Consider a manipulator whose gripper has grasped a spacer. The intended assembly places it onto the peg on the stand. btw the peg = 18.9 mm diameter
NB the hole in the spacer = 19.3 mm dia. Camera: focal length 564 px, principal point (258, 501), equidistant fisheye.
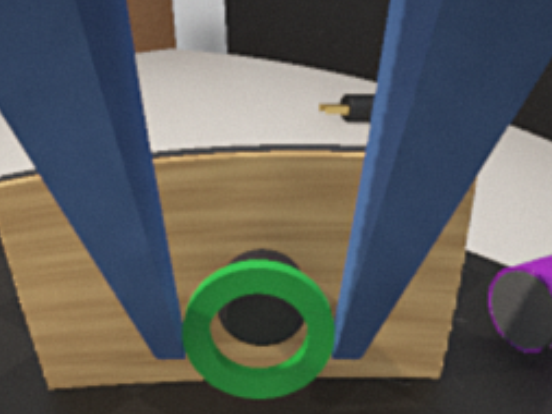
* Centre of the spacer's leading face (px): (258, 327)
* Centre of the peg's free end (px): (262, 314)
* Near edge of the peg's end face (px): (262, 283)
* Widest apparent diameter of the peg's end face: 72 px
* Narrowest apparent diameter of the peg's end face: 60 px
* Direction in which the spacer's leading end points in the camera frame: [0.01, -0.73, 0.68]
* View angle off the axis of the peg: 31°
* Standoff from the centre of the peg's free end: 5 mm
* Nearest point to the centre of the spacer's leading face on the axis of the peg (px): (262, 327)
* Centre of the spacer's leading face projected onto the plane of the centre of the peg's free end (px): (258, 314)
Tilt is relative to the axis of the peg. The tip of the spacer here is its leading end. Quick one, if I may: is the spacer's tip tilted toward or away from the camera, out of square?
Away
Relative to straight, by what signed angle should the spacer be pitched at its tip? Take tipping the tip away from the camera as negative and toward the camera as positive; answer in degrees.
+3°
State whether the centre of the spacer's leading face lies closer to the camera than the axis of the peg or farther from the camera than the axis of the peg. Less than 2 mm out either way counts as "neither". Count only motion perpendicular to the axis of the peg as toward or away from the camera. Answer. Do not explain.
neither
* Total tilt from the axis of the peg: 3°
